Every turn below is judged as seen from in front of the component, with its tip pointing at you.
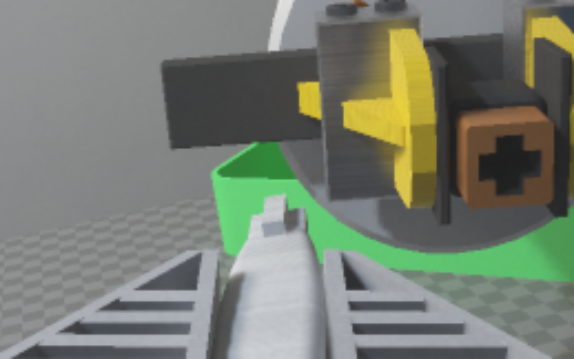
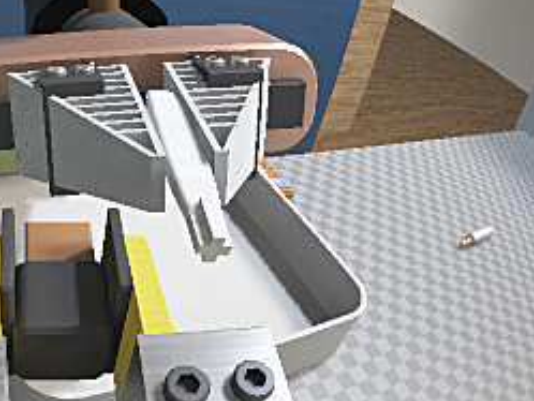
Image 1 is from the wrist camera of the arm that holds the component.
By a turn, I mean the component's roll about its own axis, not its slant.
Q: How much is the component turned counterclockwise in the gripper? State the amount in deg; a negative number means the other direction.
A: -10

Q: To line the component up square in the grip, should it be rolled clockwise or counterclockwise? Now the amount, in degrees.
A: 10 degrees counterclockwise

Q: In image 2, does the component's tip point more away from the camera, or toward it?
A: toward
